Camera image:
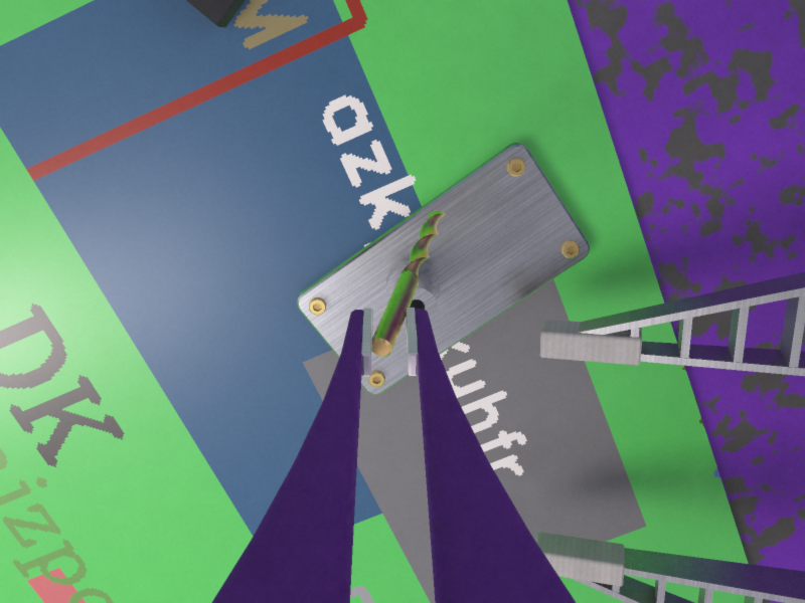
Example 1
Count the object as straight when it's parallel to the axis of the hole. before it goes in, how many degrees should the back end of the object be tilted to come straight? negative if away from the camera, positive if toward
+10°
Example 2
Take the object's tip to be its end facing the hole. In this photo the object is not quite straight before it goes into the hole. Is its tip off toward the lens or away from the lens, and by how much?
Toward the lens, 10°
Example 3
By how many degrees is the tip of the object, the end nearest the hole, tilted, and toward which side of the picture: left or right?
18° to the right
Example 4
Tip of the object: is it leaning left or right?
Right.
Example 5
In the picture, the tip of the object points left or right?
right
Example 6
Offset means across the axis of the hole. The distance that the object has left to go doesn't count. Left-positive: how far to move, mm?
11.4 mm
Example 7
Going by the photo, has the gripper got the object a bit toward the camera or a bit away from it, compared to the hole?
A bit toward the camera, 24.6 mm.
